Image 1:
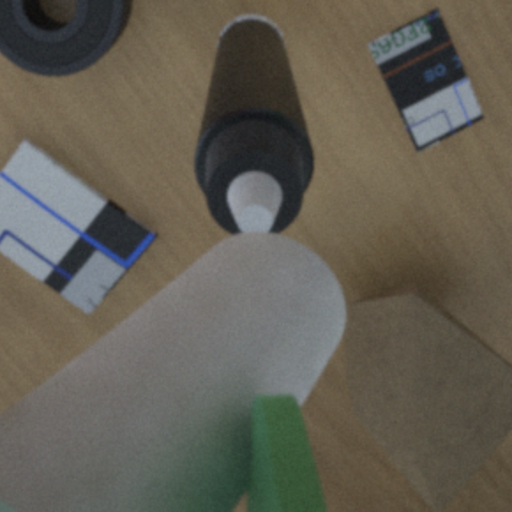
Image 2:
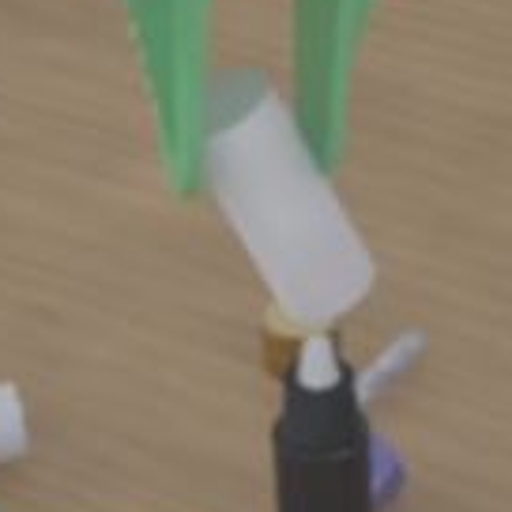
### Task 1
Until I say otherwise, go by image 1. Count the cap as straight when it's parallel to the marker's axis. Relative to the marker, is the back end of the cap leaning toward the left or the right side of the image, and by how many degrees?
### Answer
Toward the left side, 23 degrees

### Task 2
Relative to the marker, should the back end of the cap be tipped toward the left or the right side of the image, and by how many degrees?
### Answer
Toward the right side, 23 degrees

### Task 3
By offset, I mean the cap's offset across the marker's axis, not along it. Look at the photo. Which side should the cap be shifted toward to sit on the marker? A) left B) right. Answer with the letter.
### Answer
A

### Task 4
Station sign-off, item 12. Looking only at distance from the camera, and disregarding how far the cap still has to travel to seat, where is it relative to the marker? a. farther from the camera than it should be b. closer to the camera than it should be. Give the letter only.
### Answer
a

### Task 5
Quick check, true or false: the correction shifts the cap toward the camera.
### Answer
True

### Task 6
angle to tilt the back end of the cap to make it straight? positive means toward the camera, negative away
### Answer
-5°

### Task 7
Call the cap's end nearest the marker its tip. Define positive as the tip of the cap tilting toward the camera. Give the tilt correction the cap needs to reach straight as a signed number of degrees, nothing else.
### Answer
5

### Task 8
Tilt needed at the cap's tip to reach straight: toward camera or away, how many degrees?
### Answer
Toward, 5°
